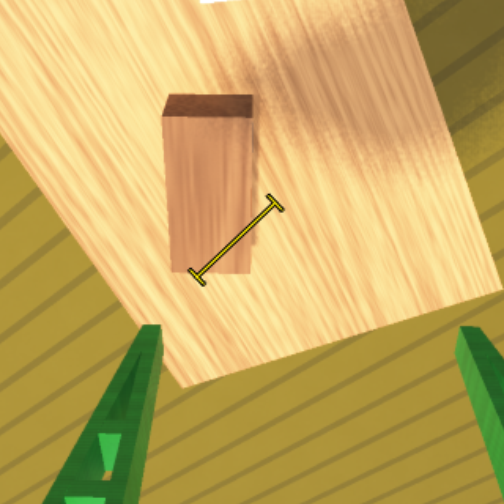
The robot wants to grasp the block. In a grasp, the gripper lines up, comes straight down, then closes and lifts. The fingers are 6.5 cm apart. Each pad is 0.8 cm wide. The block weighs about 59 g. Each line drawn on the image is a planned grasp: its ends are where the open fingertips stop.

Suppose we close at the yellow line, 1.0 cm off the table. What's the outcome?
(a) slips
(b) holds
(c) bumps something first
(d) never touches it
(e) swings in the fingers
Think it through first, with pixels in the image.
Open fingertips: (196, 276) and (275, 202)
Way in: clear.
The fingers overlap it by 1.6 cm from their tips.
They meet a corner or a slope.
That's too steep for friction to hold.
Answer: a
